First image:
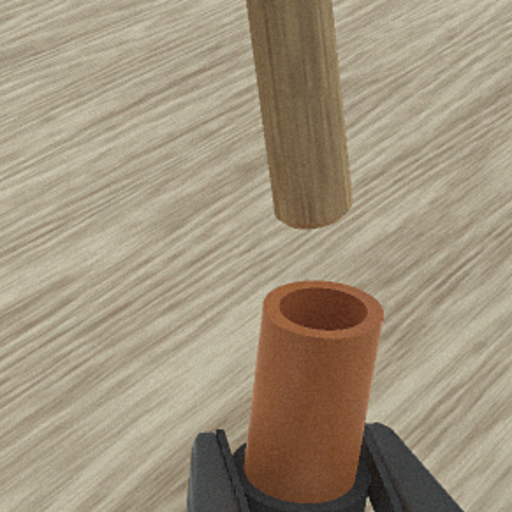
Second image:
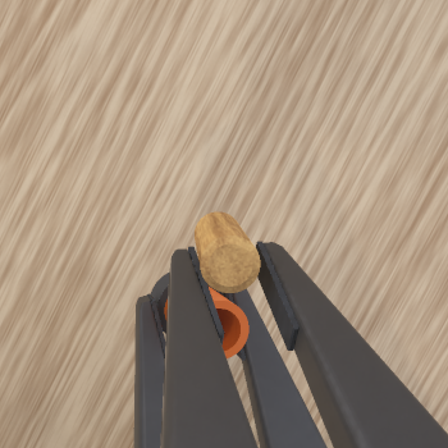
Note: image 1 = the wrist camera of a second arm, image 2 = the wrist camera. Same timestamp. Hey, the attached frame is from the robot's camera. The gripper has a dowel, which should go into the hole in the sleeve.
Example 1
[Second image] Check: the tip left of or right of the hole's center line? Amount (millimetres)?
1.4 mm left

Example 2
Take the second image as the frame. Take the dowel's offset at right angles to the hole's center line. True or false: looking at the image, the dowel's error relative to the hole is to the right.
False

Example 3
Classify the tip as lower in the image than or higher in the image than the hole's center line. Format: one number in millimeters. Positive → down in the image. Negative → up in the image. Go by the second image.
-18.0

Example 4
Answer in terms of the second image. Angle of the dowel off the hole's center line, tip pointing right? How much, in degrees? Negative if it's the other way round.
13

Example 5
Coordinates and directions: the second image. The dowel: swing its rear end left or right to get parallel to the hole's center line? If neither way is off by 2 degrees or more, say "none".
Right

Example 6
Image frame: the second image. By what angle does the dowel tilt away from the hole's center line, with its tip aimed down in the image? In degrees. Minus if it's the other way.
2
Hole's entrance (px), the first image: (322, 308)
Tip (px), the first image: (314, 217)
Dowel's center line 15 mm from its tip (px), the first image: (298, 78)
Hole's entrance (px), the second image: (218, 330)
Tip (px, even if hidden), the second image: (217, 233)
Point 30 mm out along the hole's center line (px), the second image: (271, 373)
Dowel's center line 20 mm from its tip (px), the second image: (221, 245)
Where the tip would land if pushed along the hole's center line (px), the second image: (215, 233)
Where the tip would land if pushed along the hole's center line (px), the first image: (313, 224)

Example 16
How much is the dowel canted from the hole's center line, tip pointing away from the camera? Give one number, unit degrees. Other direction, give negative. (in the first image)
-2
